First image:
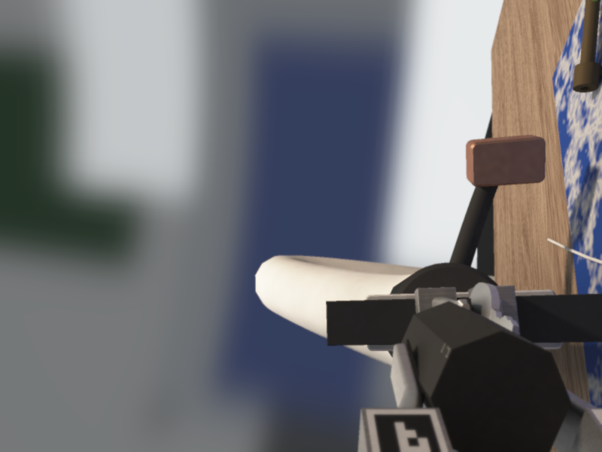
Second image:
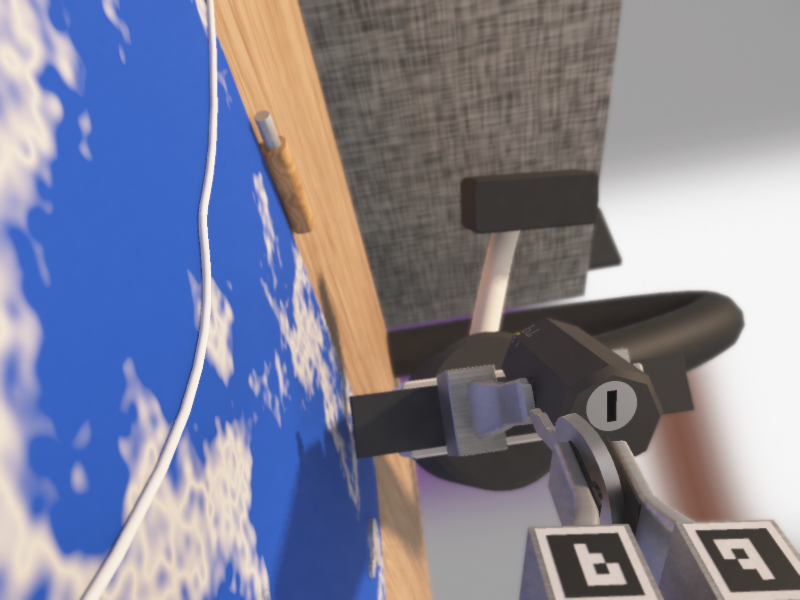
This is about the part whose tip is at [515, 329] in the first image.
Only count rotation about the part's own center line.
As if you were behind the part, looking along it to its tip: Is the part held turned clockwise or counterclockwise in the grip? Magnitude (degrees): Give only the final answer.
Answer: counterclockwise, 14.0°
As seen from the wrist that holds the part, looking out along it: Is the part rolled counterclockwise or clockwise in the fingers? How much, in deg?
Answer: counterclockwise, 14.0°
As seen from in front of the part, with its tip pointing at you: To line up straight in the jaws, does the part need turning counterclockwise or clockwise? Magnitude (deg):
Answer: counterclockwise, 14.0°
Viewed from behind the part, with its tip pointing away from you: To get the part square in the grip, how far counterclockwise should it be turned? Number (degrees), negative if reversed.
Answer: -14.0
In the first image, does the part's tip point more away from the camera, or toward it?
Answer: toward
